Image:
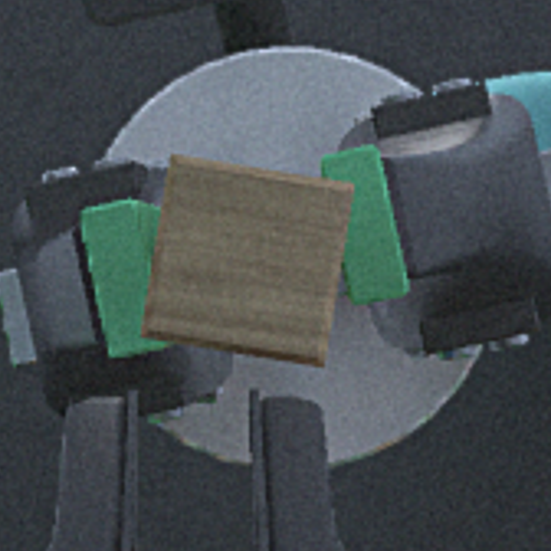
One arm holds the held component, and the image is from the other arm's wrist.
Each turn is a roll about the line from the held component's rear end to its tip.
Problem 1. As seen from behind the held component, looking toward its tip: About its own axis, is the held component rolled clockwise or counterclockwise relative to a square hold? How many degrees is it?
22 deg counterclockwise
